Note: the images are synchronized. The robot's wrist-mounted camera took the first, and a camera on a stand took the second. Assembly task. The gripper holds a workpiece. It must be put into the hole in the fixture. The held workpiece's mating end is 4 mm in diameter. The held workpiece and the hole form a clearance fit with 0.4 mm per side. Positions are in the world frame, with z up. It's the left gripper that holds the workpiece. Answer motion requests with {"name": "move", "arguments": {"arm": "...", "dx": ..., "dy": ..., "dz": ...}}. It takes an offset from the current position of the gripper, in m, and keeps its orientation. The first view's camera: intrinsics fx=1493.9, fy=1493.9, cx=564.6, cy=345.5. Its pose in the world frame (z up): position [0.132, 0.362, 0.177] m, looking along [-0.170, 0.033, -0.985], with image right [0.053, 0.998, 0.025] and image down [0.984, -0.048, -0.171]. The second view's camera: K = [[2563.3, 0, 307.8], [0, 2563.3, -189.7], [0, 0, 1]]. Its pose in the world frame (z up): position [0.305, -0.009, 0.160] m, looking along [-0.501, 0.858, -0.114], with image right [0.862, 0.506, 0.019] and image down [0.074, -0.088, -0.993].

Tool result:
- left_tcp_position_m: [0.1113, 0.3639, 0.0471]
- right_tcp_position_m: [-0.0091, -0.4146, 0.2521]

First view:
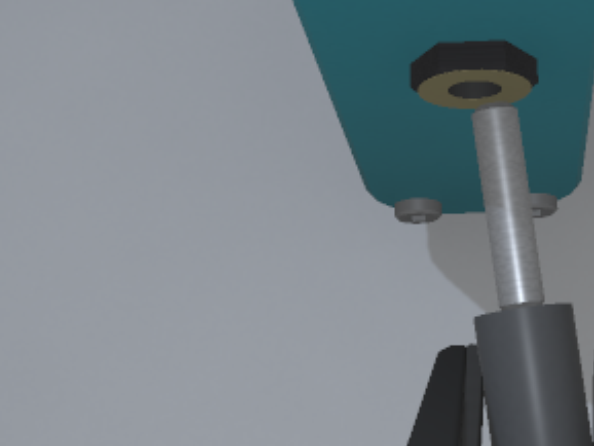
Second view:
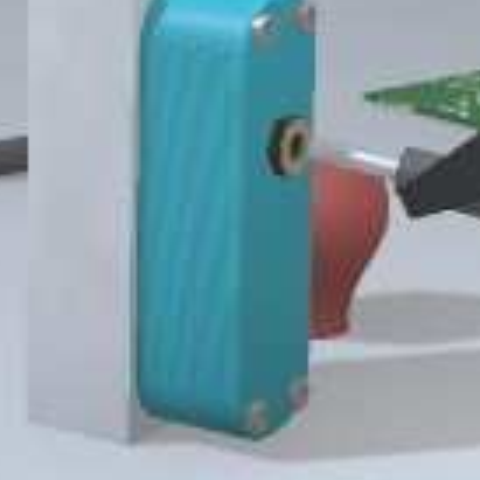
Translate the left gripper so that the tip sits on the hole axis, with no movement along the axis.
{"name": "move", "arguments": {"arm": "left", "dx": 0.0000, "dy": -0.0016, "dz": 0.0000}}
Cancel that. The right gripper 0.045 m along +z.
{"name": "move", "arguments": {"arm": "right", "dx": 0.0000, "dy": 0.0000, "dz": 0.0450}}
